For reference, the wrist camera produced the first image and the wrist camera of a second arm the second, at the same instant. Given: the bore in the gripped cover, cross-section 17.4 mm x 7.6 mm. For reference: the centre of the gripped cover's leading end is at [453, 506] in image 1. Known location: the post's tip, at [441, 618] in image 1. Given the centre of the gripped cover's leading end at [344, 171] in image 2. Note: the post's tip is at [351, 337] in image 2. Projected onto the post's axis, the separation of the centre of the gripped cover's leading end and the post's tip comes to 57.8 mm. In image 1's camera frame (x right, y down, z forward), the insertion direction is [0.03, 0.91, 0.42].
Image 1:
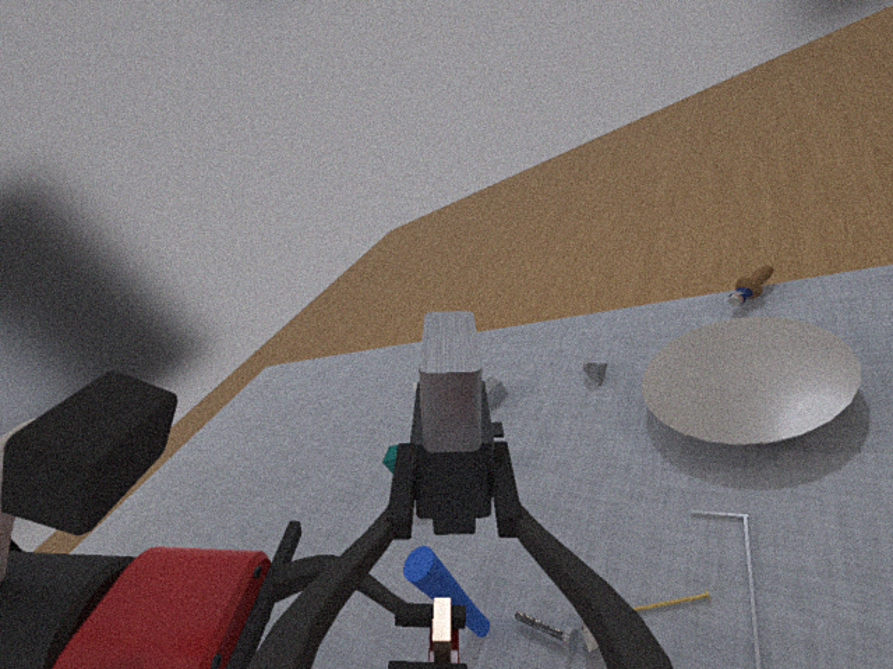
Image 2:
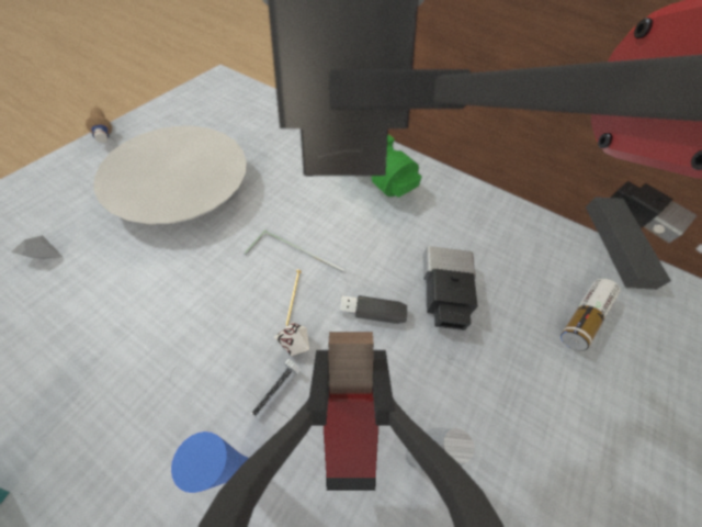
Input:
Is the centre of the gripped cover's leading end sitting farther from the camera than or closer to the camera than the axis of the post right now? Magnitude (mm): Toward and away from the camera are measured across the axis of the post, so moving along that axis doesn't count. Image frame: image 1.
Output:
farther, 1.6 mm
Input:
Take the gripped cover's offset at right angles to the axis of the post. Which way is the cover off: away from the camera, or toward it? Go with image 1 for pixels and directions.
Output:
away
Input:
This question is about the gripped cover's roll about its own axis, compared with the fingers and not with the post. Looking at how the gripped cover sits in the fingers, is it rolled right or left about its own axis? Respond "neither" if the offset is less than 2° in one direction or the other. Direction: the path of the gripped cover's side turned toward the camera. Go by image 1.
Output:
neither
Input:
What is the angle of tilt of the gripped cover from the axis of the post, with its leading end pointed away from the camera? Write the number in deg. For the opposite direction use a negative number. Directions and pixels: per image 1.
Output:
0
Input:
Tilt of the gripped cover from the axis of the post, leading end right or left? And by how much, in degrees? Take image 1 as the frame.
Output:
0°
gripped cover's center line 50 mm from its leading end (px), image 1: [450, 378]
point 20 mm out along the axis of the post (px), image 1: [440, 584]
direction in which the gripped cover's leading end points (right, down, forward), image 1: [0.03, 0.91, 0.42]
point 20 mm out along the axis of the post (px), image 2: [351, 290]
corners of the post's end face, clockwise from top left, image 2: [329, 331], [372, 331], [373, 343], [328, 343]
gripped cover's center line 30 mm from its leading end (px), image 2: [343, 49]
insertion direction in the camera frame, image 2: [0.00, 0.88, 0.47]
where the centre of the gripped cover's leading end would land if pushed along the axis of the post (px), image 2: [346, 327]
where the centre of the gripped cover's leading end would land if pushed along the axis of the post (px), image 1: [456, 613]
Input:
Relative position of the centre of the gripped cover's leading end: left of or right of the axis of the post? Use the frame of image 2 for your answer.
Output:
left
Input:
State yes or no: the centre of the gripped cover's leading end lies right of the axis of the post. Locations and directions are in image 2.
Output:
no
